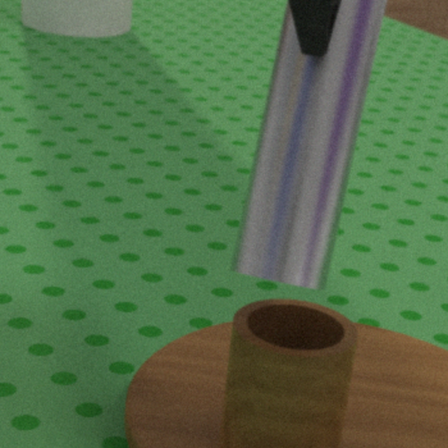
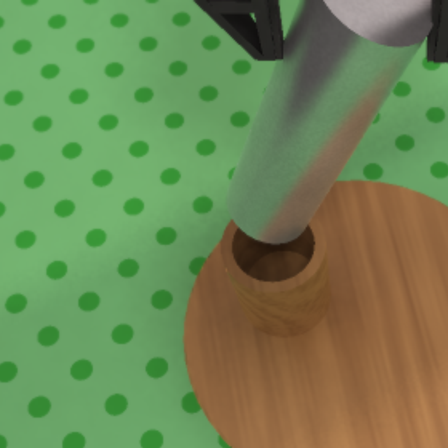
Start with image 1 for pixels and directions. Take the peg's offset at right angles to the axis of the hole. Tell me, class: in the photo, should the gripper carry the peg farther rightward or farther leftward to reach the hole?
It should carry it farther rightward.
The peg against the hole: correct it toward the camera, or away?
toward the camera
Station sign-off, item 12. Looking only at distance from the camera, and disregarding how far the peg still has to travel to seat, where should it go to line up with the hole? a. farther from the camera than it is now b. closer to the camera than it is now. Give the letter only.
b
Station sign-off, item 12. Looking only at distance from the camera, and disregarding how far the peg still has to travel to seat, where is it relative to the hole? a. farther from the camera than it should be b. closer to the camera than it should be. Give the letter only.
a
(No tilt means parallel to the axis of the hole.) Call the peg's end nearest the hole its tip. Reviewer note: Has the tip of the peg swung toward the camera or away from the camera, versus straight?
The tip has swung 22° toward the camera.
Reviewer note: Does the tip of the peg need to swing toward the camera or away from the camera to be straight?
The tip needs to swing 22° away from the camera.
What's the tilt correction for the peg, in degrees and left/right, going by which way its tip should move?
4° right
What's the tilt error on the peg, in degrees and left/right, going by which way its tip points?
4° left
